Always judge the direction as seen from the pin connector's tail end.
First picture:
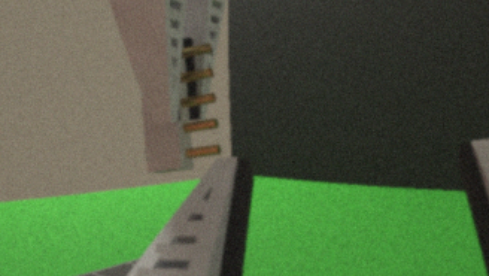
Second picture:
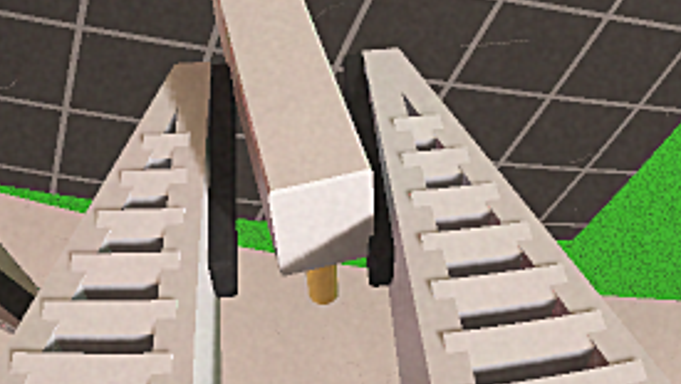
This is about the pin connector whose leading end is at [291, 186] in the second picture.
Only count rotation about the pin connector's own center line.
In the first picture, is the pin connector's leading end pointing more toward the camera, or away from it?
toward
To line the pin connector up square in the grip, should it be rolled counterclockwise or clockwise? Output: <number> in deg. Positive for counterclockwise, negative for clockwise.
-9.6
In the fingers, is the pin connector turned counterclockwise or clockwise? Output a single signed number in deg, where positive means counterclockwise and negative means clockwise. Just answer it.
9.6
